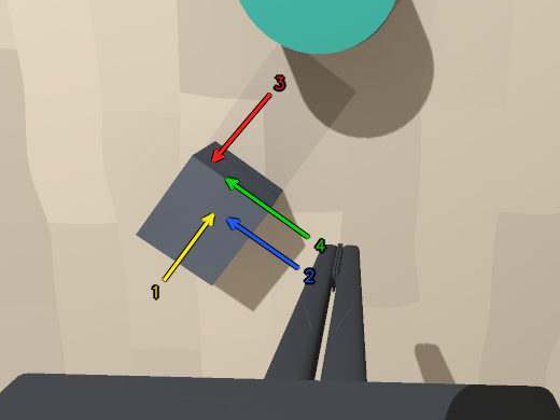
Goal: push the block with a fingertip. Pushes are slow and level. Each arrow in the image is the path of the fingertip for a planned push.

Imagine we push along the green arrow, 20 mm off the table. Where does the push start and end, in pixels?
From (307, 236) to (227, 179)

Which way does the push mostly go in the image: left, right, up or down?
left

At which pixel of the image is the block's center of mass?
(213, 211)

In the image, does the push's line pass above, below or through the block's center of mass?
Above it

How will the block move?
It slides, and turns counterclockwise by about 40° (seen from above).
